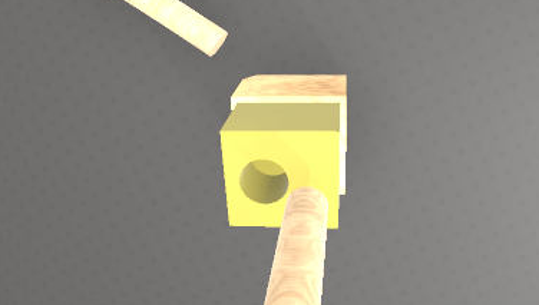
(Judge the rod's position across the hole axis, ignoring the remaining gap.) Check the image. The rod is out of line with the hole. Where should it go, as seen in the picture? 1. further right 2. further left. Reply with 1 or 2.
2
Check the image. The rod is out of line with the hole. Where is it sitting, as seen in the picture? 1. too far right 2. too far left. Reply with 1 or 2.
1
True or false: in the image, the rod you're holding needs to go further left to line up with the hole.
True
